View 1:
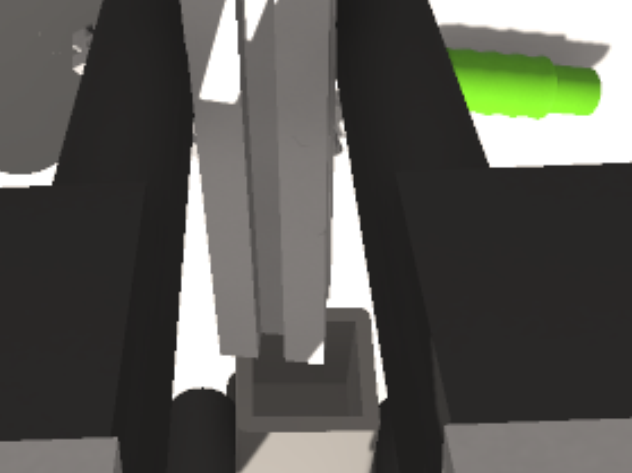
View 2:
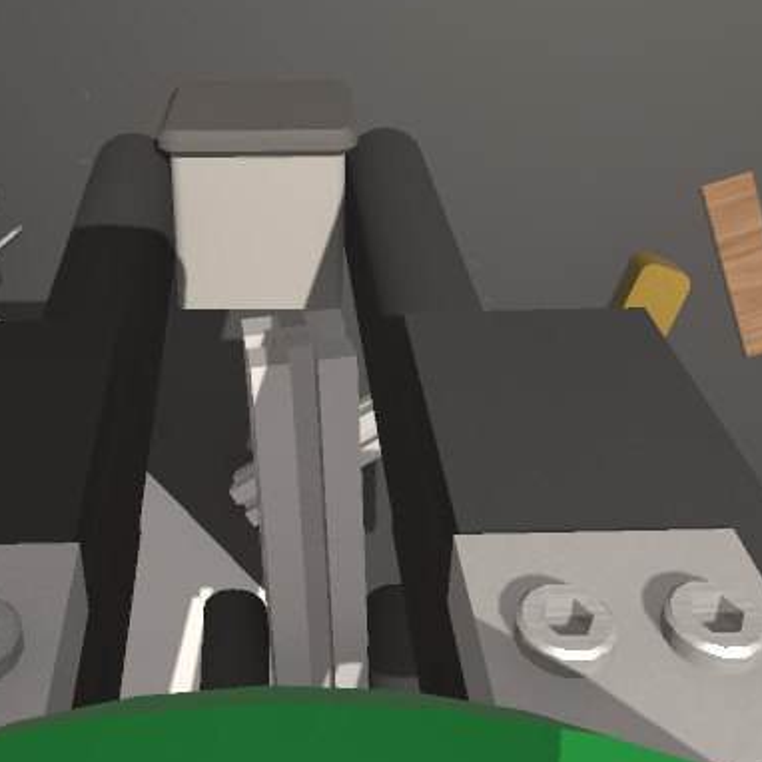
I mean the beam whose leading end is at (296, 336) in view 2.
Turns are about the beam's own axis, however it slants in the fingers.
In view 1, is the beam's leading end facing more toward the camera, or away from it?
away

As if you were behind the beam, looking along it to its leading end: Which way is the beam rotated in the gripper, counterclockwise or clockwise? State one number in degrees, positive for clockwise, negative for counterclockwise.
8

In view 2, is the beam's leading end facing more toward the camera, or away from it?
toward
